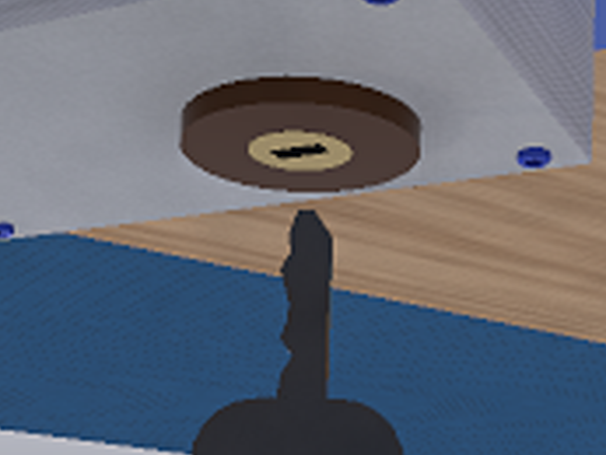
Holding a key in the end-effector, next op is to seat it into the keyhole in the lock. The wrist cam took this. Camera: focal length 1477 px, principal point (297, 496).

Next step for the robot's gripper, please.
Turn the key 20° counterclockwise, as seen from its tail end. Move the key 1 mm left. Then guide it straight in.
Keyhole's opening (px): (299, 151)
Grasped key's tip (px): (307, 212)
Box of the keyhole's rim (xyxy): [269, 143, 330, 159]
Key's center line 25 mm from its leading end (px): (299, 425)
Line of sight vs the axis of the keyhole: 69°
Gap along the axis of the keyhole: 7 mm
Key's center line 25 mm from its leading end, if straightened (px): (297, 425)
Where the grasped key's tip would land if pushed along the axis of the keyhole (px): (309, 153)
